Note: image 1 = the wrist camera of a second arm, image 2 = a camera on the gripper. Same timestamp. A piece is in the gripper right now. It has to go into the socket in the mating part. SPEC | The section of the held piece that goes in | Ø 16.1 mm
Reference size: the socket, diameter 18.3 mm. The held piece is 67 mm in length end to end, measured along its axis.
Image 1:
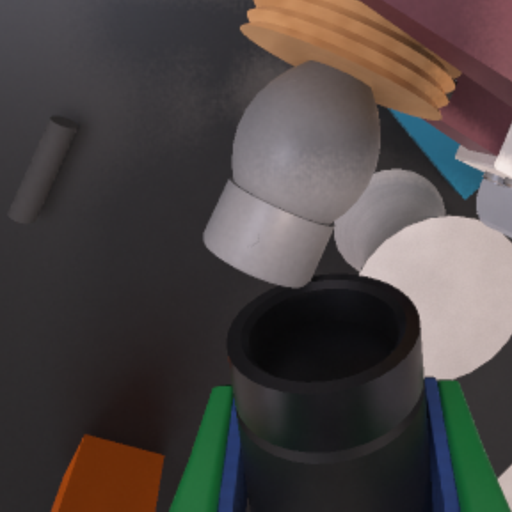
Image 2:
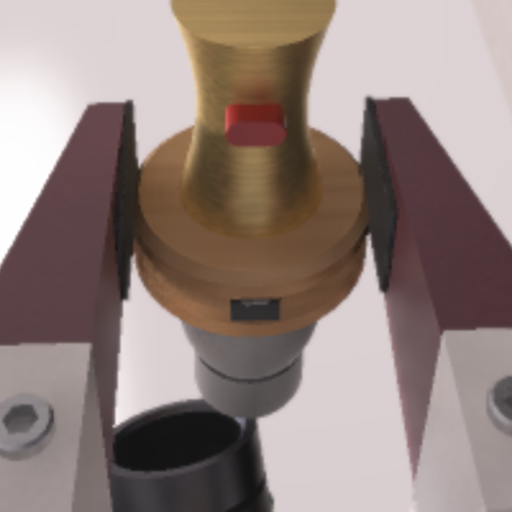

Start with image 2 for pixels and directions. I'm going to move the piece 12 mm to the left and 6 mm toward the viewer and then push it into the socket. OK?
No. Swing the piece's tail end 5° to the left and 33° away from the viewer, pivoting on its leading end. Then make that move, and push it straight in.
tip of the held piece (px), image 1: [255, 260]
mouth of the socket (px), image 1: [323, 323]
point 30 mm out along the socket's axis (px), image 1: [297, 80]
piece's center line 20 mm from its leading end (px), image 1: [315, 127]
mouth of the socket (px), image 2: [176, 435]
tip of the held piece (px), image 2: [248, 373]
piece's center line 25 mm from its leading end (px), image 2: [250, 258]
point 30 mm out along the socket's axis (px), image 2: [142, 229]
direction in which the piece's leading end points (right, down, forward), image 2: [-0.03, 0.83, 0.56]
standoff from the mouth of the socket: 4 mm
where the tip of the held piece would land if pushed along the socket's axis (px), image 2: [253, 401]
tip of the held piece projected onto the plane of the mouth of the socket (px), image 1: [259, 288]

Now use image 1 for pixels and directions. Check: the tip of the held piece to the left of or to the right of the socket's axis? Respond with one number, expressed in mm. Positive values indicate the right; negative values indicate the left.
-8

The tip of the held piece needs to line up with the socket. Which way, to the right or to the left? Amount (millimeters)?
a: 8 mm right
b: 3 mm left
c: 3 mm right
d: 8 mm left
a
